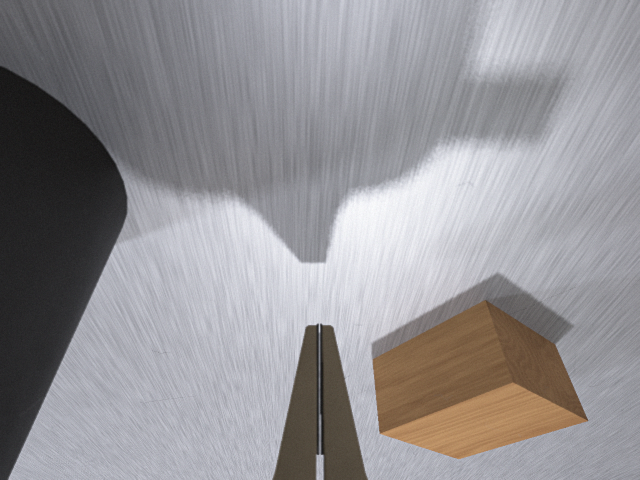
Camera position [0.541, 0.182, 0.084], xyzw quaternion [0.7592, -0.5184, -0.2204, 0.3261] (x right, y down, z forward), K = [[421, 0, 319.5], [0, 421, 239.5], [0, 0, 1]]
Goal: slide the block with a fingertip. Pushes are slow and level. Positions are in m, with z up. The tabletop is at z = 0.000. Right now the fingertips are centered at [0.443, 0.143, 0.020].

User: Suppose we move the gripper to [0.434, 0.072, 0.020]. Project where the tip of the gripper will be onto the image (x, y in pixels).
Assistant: [501, 383]

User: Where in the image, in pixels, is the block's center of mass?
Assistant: [470, 387]

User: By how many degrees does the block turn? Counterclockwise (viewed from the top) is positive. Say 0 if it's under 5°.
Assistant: -28

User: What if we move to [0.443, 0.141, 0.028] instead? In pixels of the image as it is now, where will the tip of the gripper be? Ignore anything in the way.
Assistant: [325, 357]

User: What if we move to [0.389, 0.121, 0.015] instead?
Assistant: [322, 397]
